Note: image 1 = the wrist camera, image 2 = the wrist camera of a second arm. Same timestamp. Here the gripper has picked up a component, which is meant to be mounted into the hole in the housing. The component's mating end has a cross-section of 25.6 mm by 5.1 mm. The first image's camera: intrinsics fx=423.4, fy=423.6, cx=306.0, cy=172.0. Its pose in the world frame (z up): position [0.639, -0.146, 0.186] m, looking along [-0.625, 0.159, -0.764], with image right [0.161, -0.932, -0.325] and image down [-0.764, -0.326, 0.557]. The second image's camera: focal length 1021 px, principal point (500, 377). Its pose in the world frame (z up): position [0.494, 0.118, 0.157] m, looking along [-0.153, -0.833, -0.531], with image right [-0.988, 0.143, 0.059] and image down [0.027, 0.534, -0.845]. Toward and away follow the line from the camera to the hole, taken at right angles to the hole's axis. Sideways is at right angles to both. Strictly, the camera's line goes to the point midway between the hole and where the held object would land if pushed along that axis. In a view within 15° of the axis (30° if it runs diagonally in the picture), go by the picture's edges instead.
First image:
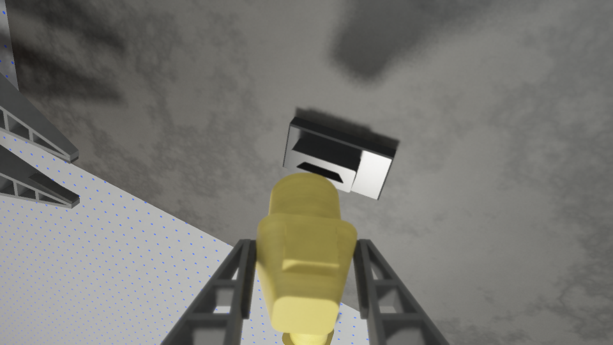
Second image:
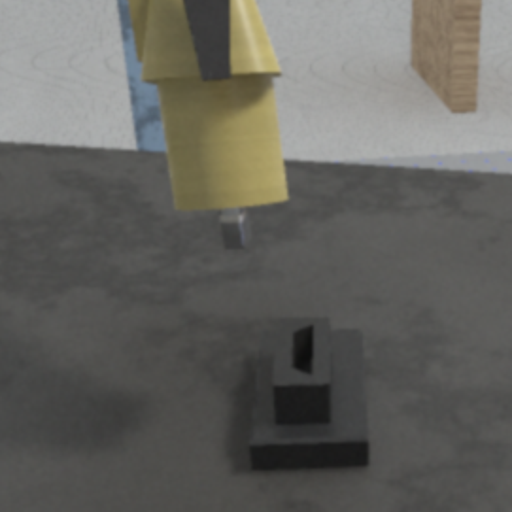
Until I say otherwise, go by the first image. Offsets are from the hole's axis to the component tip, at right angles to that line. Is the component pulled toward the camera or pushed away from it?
pulled
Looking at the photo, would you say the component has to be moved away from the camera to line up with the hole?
Yes
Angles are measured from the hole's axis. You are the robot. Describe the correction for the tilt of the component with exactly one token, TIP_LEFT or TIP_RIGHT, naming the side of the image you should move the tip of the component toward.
TIP_RIGHT
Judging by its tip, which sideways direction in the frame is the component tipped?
Left
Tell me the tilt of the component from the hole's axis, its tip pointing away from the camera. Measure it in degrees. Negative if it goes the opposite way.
9
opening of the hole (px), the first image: (320, 171)
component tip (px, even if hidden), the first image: (304, 184)
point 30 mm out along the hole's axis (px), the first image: (300, 207)
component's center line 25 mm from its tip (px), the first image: (304, 222)
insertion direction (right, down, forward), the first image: [0.33, -0.56, 0.76]
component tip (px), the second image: (237, 244)
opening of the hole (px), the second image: (302, 349)
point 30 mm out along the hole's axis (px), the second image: (297, 245)
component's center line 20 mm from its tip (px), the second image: (226, 161)
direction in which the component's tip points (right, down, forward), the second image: [0.07, 0.97, 0.25]
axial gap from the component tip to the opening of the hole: 30.6 mm
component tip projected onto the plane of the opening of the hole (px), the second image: (246, 351)
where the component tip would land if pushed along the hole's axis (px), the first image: (325, 148)
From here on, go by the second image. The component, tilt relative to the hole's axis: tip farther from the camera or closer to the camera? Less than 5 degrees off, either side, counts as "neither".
closer
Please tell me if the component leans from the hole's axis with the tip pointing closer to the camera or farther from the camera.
closer
